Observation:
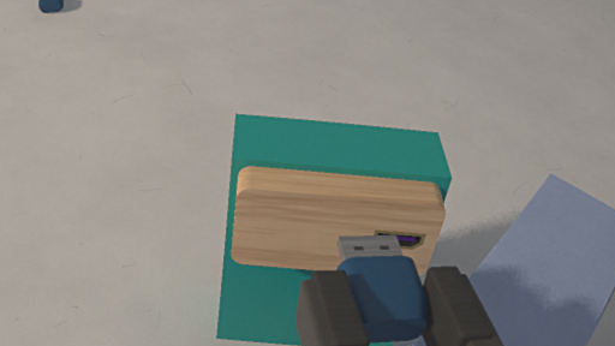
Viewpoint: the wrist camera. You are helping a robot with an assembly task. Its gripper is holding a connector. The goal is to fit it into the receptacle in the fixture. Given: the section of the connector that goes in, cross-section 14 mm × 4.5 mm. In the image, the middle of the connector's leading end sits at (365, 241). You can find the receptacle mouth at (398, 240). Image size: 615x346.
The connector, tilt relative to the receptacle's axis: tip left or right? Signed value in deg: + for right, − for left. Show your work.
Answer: Tip at (365, 241)
20 mm back along its center line: (385, 307)
If it were straight, that would be at (372, 307)
The difference has a component of 12.6 px right
At about 4.65 px/mm, that's 12.6 / 4.65 = 2.7 mm
Its back end leans asin(2.7 / 20) = 8° that way, so its tip points left
So: -8

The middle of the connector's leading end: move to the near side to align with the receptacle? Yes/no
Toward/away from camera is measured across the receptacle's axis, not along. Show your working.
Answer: Tip at (365, 241), receptacle at (398, 240)
Gap along the axis ≈ 38.2 mm
Pushed straight in, it lands at (352, 145)
Its miss has a component of 100.9 px to the near side
Scale that way ≈ 2.61 px/mm
Offset = 100.9 / 2.61 = 38.7 mm
So: No

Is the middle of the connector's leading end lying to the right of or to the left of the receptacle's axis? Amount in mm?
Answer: Left, 8.8 mm

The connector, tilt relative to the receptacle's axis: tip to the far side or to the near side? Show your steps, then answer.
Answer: If it were straight, the connector would be seen about 44° from end-on
It's seen about 47° from end-on
Its back end leans 47 - 44 = 3° to the far side, so its tip points to the near side
So: Near side
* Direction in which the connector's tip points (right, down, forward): [0.00, -0.65, 0.76]
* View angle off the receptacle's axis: 44°
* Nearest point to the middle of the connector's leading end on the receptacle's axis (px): (413, 337)
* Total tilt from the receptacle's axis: 8°
